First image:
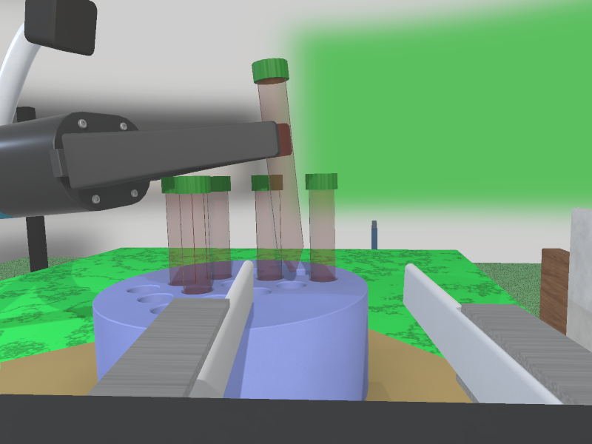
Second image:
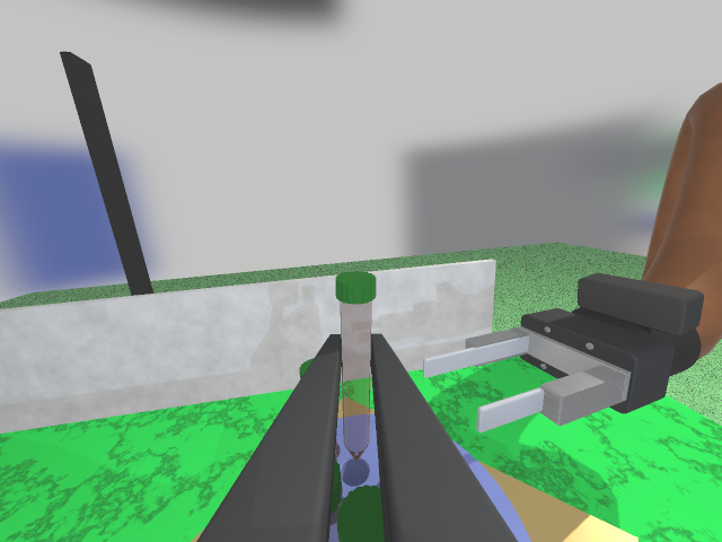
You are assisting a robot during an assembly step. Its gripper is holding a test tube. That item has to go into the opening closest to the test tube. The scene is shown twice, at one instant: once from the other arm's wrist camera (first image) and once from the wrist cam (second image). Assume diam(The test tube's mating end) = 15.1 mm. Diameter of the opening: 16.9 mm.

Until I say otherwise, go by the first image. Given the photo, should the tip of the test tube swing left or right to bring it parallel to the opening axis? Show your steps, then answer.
Tip at [292, 271]
50 mm back along its center line: [282, 182]
If it were straight, that would be at [290, 181]
The difference has a component of 7.8 px left
At about 1.83 px/mm, that's 7.8 / 1.83 = 4.3 mm
Its top leans asin(4.3 / 50) = 5° that way, so its tip points right
Answer: Left
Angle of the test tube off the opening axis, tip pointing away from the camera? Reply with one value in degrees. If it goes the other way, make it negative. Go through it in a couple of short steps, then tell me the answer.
If it were straight, the test tube would be seen about 77° from end-on
It's seen about 75° from end-on
Its top leans 77 - 75 = 2° towards the camera, so its tip points away from the camera
Answer: 2
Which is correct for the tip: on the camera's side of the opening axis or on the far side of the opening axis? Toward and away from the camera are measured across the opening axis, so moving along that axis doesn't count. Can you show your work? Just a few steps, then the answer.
The first image: tip at [292, 271], opening at [291, 284]
The second image: tip at [356, 456], opening at [354, 470]
Let g be the gap along the axis, d the offset away from the first image's camera, and s the offset to the right in the first image
s ≈ 1.2 mm
In the first image it looks 7.4 mm out along the axis: 0.97 g + 0.25 d = 7.4
In the second image it looks 1.9 mm across the axis (right is positive): -0.97 d - 0.23 s = 1.9
Solving: g = 8.2 mm, d = -2.2 mm
Answer: Camera's side
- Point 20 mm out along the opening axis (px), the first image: [290, 249]
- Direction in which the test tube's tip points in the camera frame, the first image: [0.11, 0.98, 0.14]
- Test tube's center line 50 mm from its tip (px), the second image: [356, 388]
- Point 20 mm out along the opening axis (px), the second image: [352, 443]
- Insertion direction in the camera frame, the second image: [0.07, 0.97, 0.25]
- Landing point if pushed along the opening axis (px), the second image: [357, 467]
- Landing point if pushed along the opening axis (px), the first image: [293, 285]
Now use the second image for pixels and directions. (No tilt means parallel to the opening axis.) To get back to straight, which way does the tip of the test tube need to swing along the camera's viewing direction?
Toward the camera
